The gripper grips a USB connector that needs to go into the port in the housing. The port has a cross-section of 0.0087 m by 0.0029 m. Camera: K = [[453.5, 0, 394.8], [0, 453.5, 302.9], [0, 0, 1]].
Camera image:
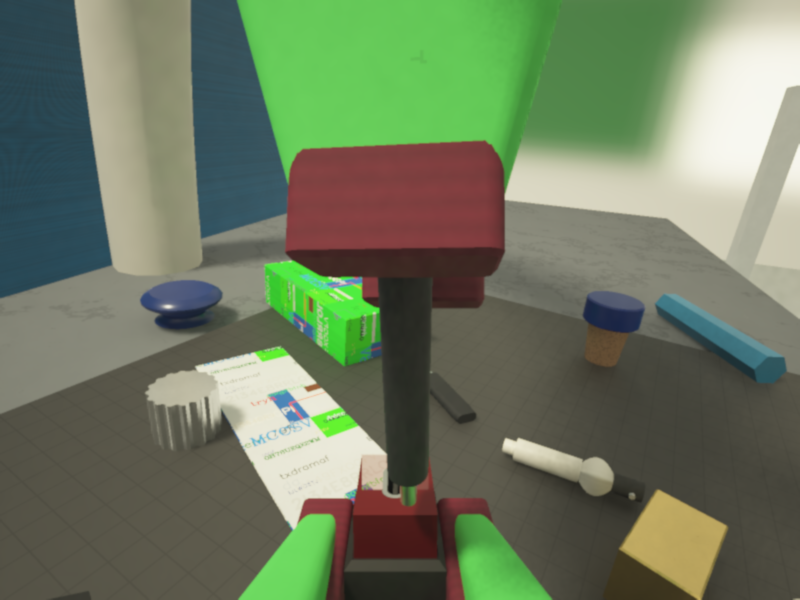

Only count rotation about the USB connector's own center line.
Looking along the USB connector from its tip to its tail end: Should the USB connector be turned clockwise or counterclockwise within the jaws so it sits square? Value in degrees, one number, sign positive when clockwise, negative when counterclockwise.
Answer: -5
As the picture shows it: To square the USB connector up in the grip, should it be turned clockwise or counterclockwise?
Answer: Clockwise
